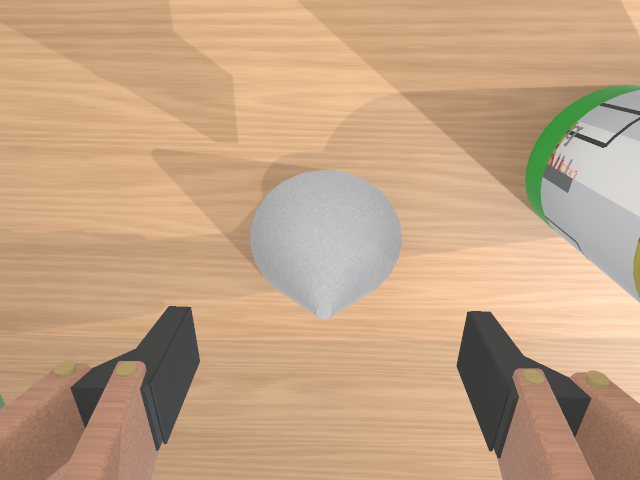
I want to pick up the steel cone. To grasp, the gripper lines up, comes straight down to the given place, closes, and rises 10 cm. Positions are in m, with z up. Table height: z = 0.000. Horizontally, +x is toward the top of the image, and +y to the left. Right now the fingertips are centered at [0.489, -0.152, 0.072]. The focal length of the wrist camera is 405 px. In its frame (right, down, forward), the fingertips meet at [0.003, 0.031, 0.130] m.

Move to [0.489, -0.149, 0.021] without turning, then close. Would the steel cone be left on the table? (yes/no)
yes

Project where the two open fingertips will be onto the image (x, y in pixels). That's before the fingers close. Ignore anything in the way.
[224, 258] and [420, 261]

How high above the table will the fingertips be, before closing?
0.021 m
